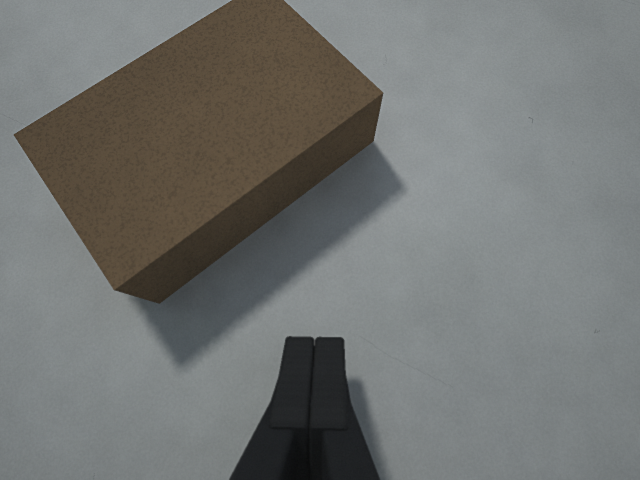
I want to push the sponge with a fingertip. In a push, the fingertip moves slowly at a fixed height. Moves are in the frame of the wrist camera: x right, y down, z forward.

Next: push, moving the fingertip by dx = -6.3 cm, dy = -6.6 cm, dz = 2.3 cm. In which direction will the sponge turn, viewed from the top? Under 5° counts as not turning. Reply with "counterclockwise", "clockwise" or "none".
clockwise

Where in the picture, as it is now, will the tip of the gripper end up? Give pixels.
[129, 145]

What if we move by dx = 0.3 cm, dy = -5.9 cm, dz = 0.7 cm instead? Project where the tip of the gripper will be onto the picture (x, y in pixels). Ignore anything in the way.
[326, 156]
